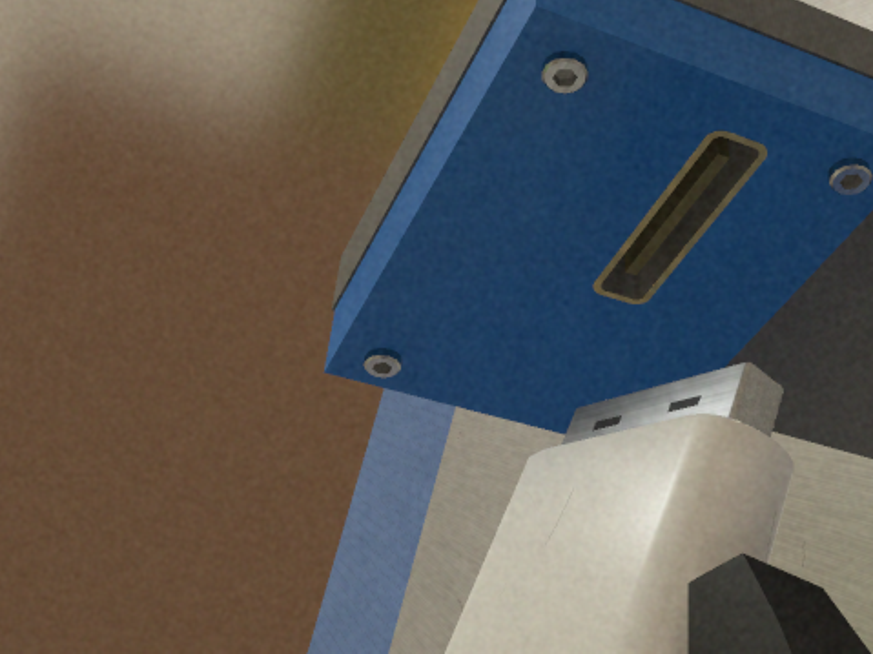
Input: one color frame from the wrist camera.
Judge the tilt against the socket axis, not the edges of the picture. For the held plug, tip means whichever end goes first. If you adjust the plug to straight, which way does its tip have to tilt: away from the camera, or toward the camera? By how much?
Away from the camera, 5 degrees

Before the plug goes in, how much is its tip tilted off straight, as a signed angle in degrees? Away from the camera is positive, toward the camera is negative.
-5°

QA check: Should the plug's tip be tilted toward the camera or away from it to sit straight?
The tip should be tilted 5° away from the camera.

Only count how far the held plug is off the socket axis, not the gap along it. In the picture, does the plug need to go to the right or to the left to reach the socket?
It needs to go to the right.

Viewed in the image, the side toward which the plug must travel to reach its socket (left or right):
Right

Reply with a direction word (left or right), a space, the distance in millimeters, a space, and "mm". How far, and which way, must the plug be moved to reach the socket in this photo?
right 2 mm

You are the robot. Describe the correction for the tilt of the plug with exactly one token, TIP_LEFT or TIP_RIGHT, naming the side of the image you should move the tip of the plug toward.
TIP_LEFT

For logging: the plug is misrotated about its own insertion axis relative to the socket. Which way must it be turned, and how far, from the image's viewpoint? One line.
counterclockwise 14 degrees

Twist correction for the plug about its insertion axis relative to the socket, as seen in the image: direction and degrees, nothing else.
counterclockwise 14°

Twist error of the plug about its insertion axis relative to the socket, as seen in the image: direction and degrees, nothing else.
clockwise 14°
